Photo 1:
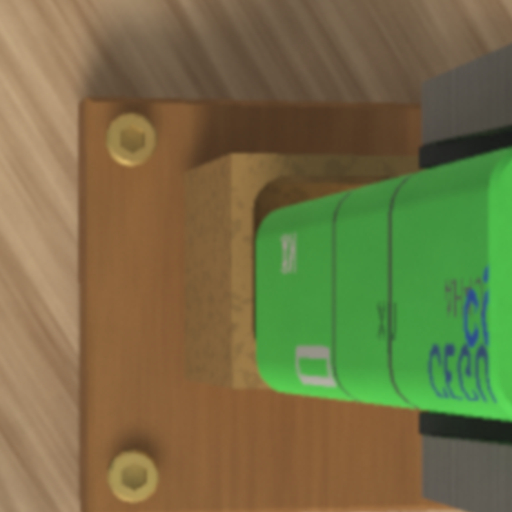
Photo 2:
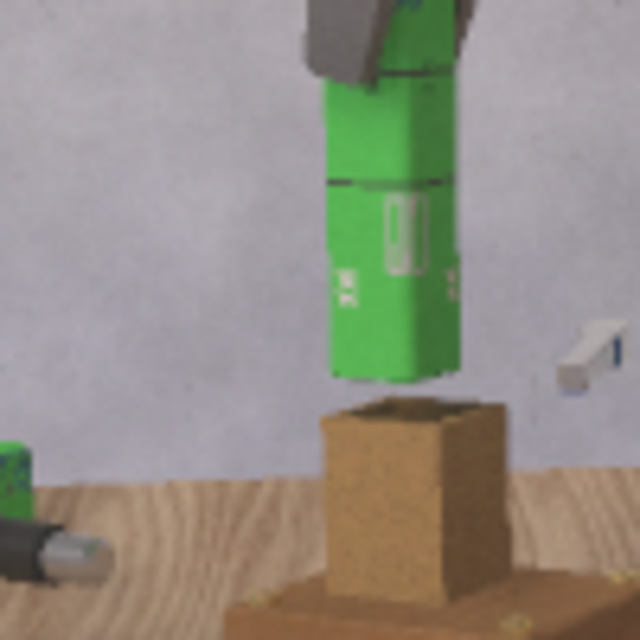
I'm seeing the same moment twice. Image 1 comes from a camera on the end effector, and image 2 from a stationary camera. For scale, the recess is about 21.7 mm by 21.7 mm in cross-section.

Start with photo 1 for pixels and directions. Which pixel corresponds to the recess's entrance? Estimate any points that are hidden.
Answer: x=346, y=271
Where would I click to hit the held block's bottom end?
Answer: x=345, y=300
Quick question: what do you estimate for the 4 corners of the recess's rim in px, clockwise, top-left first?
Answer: x=252, y=174, x=438, y=177, x=438, y=365, x=252, y=367
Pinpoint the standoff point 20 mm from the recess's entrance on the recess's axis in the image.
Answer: x=388, y=267
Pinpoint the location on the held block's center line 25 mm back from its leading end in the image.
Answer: x=404, y=297
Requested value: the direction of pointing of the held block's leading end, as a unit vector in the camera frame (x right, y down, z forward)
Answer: [-0.26, 0.00, 0.96]
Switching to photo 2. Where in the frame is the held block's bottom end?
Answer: x=396, y=373
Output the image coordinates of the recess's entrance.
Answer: x=414, y=410
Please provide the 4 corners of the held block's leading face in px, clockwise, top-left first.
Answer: x=327, y=377, x=381, y=362, x=464, y=369, x=412, y=384
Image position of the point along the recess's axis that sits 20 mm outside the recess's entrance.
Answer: x=411, y=309
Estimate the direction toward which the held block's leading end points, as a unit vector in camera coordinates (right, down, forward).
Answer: [0.00, 0.98, 0.20]
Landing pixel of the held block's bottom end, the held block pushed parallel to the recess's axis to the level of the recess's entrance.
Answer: x=397, y=412
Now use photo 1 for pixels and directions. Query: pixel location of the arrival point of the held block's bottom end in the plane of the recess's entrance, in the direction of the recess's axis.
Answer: x=330, y=301
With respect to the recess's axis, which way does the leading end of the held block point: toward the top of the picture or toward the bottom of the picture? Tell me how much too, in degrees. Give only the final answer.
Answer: 0°
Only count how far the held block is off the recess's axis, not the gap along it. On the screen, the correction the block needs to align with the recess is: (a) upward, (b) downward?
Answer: (a) upward
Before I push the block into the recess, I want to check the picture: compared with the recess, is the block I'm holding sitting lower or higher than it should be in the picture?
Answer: lower
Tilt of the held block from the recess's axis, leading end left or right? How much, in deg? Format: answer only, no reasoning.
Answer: 1° left
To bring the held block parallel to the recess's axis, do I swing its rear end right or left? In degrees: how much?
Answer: 1° left
